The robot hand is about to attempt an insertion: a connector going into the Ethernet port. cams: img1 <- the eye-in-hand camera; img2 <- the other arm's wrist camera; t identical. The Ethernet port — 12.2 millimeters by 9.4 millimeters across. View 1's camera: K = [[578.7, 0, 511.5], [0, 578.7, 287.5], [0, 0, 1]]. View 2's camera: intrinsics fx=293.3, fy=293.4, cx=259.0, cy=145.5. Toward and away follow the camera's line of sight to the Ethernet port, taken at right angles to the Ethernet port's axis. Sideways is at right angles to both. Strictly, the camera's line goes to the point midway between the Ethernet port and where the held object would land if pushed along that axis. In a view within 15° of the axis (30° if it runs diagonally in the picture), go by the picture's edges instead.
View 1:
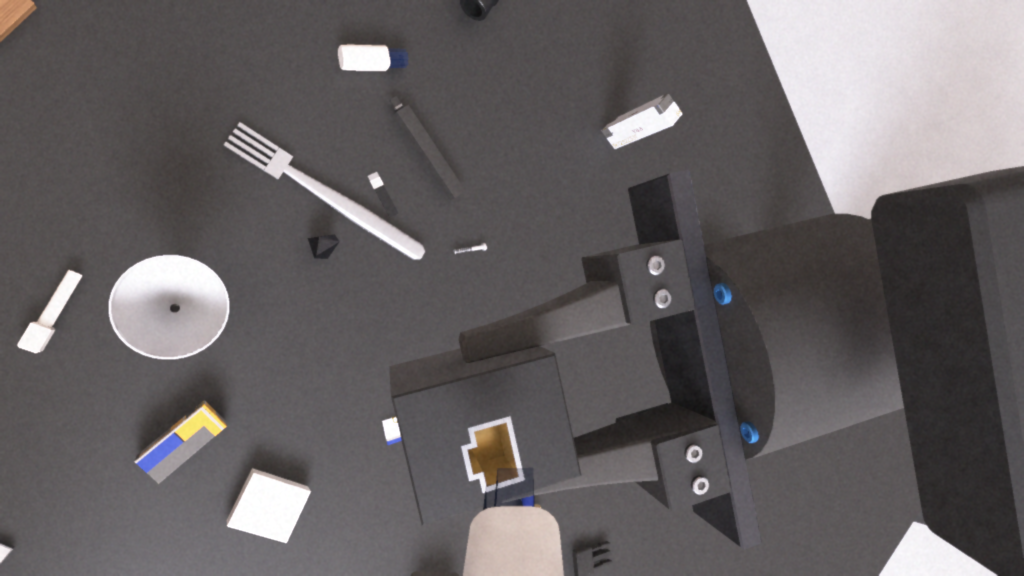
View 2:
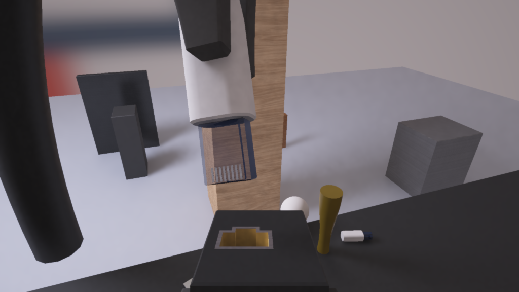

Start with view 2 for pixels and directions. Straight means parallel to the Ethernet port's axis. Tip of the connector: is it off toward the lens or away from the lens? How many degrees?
Toward the lens, 16°
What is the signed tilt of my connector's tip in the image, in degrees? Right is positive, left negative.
6°
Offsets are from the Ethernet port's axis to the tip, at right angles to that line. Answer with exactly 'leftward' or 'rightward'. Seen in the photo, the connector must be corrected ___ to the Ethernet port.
rightward
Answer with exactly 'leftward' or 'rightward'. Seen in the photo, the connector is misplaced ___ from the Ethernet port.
leftward
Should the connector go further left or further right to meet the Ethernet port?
right
